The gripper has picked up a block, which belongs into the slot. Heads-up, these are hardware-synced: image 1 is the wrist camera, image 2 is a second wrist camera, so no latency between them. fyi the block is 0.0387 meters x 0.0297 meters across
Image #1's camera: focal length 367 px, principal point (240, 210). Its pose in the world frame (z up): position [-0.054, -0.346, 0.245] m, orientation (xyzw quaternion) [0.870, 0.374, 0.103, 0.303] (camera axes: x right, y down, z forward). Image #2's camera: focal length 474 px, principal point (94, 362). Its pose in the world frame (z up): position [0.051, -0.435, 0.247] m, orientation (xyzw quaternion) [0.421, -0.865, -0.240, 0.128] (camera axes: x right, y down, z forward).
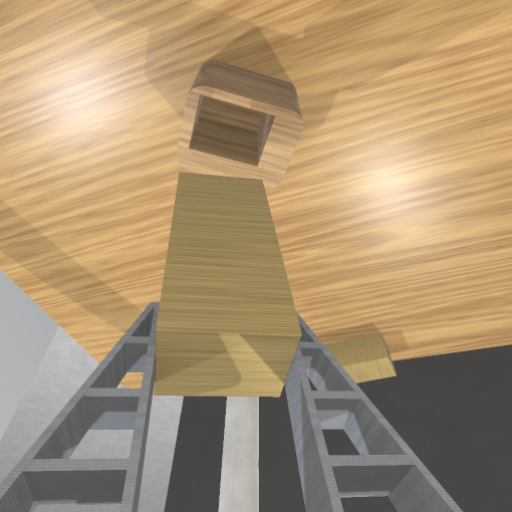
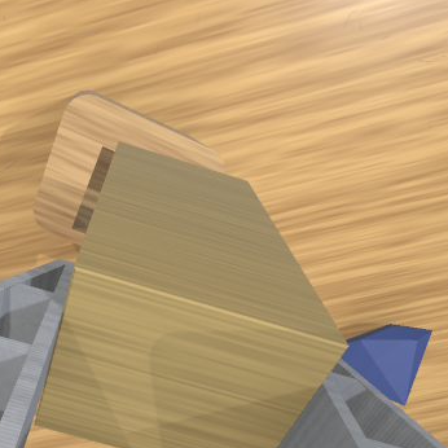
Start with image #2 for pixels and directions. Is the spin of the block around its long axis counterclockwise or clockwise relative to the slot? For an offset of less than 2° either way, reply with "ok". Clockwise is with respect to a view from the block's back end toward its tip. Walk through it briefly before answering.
Across its tip, its midline runs from (104, 192) to (226, 229)
Matched to the slot, that would run from (107, 184) to (222, 236)
So it's rolled about 7° counterclockwise
Answer: counterclockwise

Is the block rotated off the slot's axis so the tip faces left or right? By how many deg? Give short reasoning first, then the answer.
Tip at (166, 210)
50 mm back along its center line: (169, 281)
If it were straight, that would be at (200, 269)
The difference has a component of 29.3 px left
At about 4.62 px/mm, that's 29.3 / 4.62 = 6.3 mm
Its back end leans asin(6.3 / 50) = 7° that way, so its tip points right
Answer: right, 7°

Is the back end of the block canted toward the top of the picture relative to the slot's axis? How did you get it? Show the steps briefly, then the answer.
Tip at (166, 210)
50 mm back along its center line: (169, 281)
If it were straight, that would be at (200, 269)
The difference has a component of 12.7 px toward the bottom of the picture
At about 4.43 px/mm, that's 12.7 / 4.43 = 2.9 mm
Its back end leans asin(2.9 / 50) = 3° that way, so its tip points toward the top of the picture
Answer: no

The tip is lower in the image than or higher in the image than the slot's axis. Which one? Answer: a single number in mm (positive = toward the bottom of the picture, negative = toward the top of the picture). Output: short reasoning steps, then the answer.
Tip at (166, 210), slot at (135, 209)
Gap along the axis ≈ 51.7 mm
Pushed straight in, it lands at (146, 178)
Its miss has a component of 30.8 px toward the top of the picture
Scale that way ≈ 2.58 px/mm
Offset = 30.8 / 2.58 = 11.9 mm
Answer: -11.9

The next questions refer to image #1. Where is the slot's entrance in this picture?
(230, 132)

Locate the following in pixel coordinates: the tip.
(217, 202)

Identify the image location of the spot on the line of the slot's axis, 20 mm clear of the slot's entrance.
(227, 149)

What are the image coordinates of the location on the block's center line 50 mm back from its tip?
(220, 273)

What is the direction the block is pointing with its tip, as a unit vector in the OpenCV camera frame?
[-0.07, -0.55, 0.84]

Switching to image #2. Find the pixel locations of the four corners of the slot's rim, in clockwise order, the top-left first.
(102, 146), (201, 189), (163, 264), (71, 228)

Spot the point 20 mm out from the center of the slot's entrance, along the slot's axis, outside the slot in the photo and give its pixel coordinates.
(140, 222)

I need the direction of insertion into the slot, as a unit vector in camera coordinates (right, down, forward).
[-0.02, -0.52, 0.85]

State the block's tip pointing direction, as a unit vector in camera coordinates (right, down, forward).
[0.11, -0.57, 0.82]

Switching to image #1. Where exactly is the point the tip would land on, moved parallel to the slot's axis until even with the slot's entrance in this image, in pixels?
(226, 151)

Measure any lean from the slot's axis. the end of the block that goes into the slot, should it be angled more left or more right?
right

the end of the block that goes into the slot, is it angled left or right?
left
